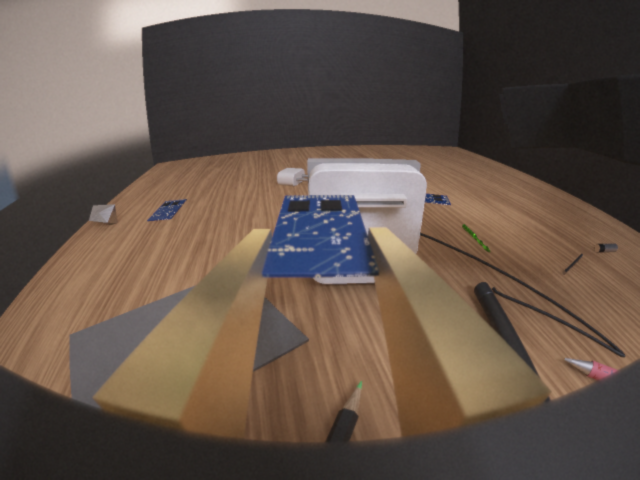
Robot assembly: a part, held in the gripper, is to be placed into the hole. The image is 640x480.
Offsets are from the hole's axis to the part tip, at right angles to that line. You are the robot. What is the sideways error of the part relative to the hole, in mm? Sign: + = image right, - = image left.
-26.9 mm
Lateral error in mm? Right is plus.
-26.9 mm
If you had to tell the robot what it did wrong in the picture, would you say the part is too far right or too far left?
I'd say it's too far left.
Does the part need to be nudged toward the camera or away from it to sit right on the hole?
Away from it
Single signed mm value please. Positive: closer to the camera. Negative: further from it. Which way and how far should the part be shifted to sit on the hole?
-18.3
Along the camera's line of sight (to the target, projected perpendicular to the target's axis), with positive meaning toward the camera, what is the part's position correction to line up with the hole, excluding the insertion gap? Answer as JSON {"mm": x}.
{"mm": -18.3}
